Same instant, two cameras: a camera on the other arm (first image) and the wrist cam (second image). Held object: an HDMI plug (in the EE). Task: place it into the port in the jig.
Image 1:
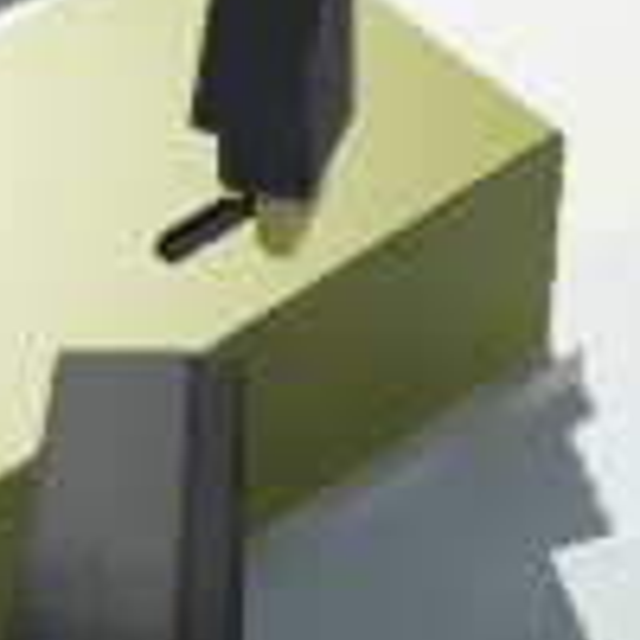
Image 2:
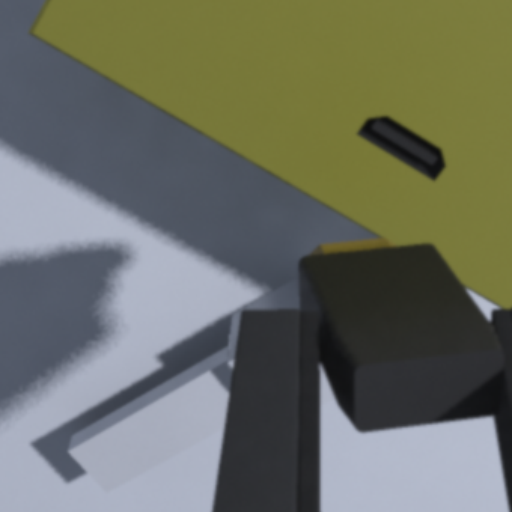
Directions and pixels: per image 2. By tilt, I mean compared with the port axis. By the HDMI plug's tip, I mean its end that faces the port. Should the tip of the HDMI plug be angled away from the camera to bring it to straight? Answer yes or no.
no
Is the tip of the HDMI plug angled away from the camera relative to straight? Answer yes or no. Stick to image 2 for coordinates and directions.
yes
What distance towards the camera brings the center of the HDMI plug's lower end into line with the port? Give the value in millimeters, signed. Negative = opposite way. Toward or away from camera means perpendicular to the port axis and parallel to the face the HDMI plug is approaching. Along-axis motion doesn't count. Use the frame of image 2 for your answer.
11.0
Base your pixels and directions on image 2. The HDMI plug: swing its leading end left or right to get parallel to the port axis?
Right
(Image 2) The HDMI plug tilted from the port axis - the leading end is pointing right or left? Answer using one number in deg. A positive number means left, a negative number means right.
11.0
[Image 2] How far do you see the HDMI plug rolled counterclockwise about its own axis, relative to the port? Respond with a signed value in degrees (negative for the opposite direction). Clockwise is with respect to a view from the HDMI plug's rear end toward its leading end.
33.8
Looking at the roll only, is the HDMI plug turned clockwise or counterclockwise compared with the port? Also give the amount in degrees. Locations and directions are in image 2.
33.8 degrees counterclockwise
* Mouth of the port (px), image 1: [206, 225]
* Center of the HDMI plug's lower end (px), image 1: [289, 223]
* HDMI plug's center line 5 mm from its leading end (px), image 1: [289, 183]
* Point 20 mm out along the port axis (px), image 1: [201, 93]
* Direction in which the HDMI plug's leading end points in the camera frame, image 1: [0.01, 0.82, 0.57]
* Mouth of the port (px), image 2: [405, 145]
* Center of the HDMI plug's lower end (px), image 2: [352, 254]
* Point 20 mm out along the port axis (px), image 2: [416, 201]
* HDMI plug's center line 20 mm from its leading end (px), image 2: [386, 314]
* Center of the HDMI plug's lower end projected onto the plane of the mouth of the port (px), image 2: [349, 219]
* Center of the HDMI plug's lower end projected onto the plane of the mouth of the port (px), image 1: [290, 298]
